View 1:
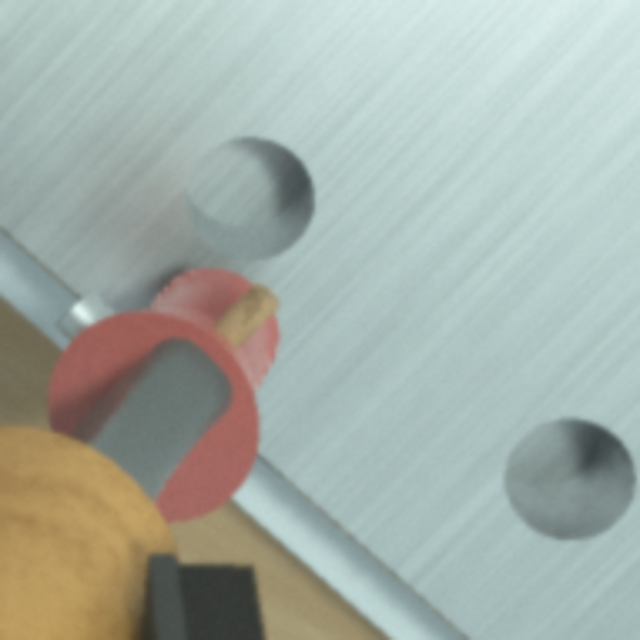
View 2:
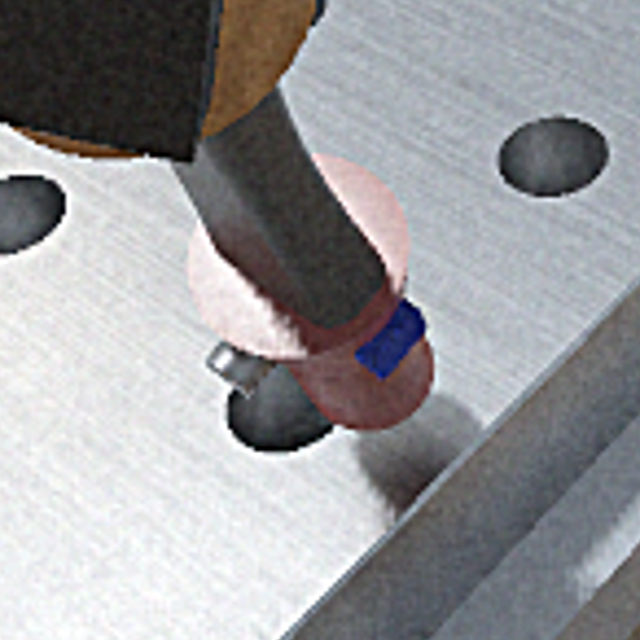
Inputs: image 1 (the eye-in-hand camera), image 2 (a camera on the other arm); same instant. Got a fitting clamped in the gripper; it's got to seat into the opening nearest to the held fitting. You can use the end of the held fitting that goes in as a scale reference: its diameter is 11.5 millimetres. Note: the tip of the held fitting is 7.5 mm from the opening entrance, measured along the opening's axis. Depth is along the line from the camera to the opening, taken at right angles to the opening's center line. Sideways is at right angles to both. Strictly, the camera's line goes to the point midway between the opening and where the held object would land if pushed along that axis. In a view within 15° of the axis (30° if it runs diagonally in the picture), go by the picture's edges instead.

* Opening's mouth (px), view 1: (250, 199)
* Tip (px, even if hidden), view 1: (216, 328)
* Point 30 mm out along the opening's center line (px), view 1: (277, 297)
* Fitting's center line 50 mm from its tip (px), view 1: (52, 552)
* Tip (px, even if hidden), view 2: (373, 374)
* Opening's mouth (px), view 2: (287, 402)
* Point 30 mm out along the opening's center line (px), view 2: (187, 178)
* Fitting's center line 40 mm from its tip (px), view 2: (226, 140)
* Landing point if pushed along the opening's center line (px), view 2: (390, 422)
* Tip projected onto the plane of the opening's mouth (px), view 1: (212, 302)
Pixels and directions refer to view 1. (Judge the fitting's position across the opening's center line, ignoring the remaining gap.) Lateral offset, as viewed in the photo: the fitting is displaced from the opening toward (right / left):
Left
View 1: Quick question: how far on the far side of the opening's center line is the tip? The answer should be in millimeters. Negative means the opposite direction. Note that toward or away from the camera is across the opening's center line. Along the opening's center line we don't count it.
+9.2
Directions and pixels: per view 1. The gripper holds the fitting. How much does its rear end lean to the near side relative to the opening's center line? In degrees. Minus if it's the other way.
+4
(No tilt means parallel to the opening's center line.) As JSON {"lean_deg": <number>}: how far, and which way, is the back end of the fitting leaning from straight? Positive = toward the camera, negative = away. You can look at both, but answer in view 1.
{"lean_deg": 4}
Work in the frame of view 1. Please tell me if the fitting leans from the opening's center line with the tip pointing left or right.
Right
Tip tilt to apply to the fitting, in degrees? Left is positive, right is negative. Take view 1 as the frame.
+14°
